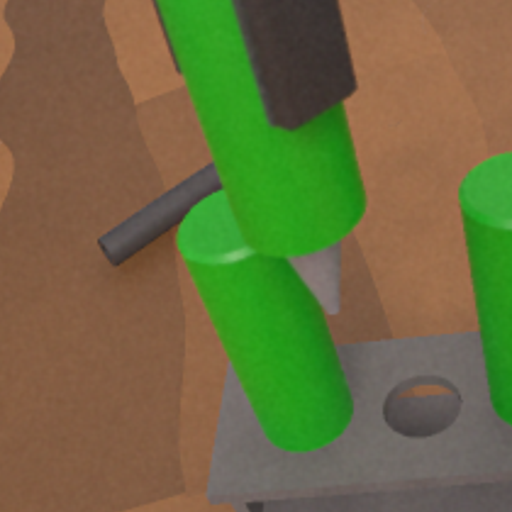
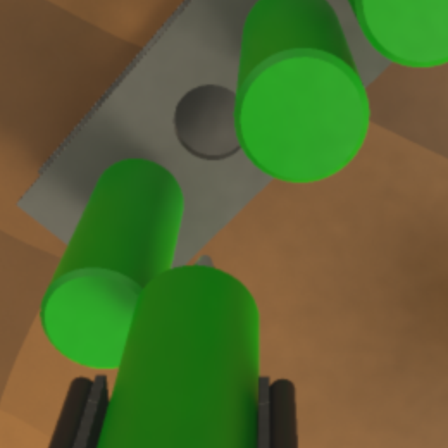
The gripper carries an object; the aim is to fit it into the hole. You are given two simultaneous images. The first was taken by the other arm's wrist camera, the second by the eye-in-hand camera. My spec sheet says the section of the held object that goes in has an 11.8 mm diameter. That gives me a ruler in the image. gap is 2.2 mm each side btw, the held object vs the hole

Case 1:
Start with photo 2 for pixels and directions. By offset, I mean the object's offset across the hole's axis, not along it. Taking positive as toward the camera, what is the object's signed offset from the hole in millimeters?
-12.4 mm
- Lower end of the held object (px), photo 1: (333, 309)
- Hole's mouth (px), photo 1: (422, 405)
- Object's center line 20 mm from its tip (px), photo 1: (304, 217)
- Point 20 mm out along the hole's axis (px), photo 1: (405, 339)
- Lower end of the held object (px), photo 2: (205, 260)
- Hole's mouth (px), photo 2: (211, 123)
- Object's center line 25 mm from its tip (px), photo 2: (195, 333)
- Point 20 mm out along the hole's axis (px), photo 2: (205, 155)
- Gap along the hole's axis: 39.1 mm
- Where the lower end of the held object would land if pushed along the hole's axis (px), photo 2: (216, 180)
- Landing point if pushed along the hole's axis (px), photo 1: (378, 446)
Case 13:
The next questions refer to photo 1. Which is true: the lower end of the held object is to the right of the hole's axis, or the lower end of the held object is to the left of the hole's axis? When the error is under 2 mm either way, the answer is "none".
Left
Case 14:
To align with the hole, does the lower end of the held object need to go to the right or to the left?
Right
